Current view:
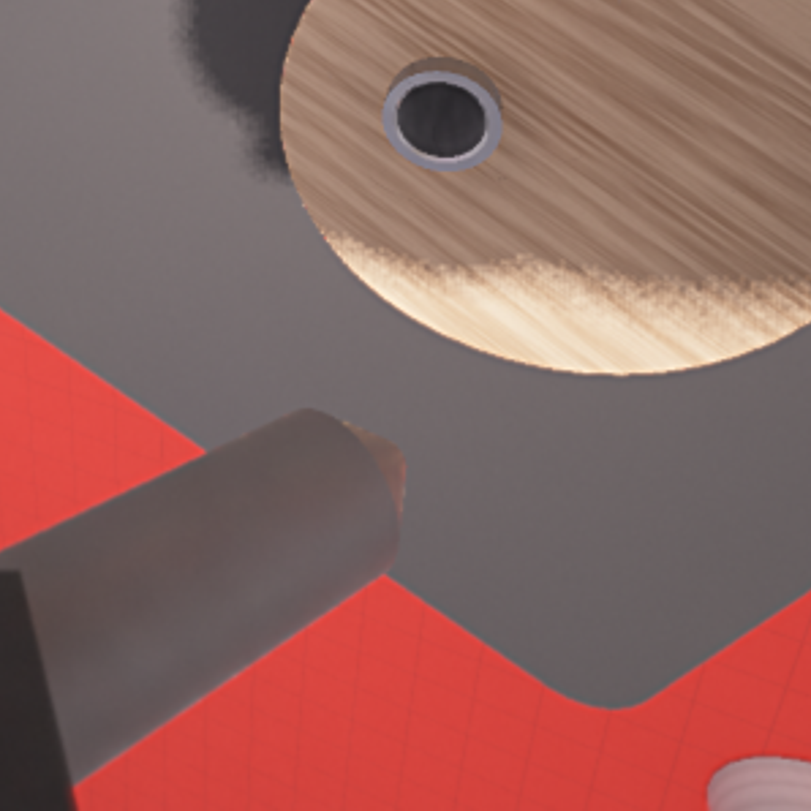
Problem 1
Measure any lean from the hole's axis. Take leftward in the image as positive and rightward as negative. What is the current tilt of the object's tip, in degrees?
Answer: -31°

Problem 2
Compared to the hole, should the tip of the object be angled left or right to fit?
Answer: Left.

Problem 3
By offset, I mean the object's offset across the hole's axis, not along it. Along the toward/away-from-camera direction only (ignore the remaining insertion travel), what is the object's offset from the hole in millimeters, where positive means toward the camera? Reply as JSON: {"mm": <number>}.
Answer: {"mm": 4.3}

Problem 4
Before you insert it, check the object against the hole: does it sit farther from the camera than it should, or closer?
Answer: Closer

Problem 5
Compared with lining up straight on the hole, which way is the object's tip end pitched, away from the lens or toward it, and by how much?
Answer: Away from the lens, 10°
